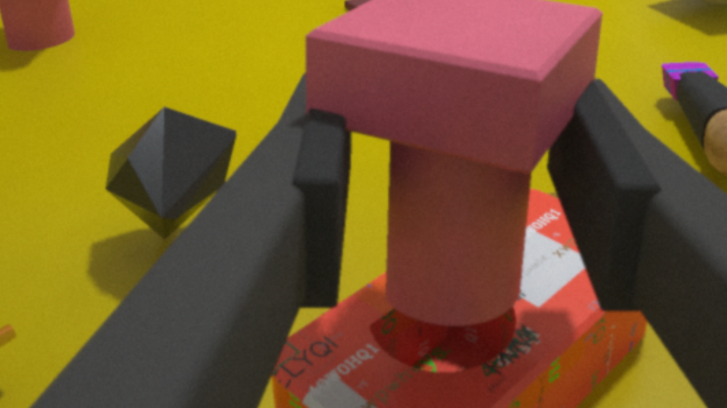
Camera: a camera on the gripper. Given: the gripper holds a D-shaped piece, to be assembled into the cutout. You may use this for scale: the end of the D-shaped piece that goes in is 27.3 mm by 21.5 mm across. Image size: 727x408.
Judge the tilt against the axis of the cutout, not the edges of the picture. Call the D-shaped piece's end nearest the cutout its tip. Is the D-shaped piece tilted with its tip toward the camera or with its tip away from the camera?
It's tilted 5° with its tip toward the camera.
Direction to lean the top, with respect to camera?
Toward the camera.
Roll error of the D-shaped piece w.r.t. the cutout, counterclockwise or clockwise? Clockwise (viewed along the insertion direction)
Counterclockwise
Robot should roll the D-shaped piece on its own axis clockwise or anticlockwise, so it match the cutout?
clockwise
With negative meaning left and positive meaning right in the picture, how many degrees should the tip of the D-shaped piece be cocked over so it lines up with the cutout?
2°
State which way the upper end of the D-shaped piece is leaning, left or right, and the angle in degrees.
Right, 2 degrees
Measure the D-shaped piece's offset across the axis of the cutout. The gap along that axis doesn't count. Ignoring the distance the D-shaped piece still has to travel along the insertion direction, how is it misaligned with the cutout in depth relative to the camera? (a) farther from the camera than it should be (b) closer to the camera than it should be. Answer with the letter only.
b
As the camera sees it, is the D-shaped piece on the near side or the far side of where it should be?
the near side
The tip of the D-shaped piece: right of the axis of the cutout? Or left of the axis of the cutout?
Right
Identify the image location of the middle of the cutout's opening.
(442, 315)
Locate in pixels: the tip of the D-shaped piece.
(448, 278)
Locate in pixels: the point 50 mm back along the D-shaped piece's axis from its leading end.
(463, 28)
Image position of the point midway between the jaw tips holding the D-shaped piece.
(451, 119)
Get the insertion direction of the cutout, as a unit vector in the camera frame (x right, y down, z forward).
[0.00, 0.91, 0.42]
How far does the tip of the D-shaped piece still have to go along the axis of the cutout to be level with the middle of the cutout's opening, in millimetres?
9.8 mm
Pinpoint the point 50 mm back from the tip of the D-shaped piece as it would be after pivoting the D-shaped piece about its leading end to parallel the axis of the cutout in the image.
(451, 36)
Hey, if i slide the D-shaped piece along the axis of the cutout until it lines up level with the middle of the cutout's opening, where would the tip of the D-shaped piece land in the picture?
(448, 319)
